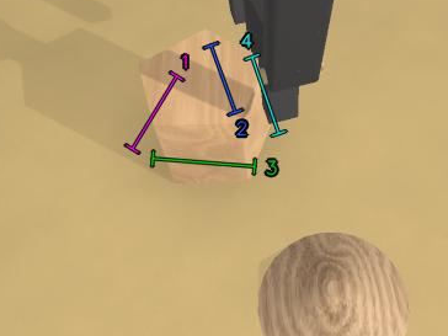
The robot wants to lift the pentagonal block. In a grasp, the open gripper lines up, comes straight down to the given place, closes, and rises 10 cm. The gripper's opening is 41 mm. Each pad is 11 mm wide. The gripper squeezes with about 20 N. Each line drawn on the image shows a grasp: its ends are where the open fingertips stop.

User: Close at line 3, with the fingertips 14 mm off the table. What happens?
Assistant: It's held firmly, and lifts cleanly.
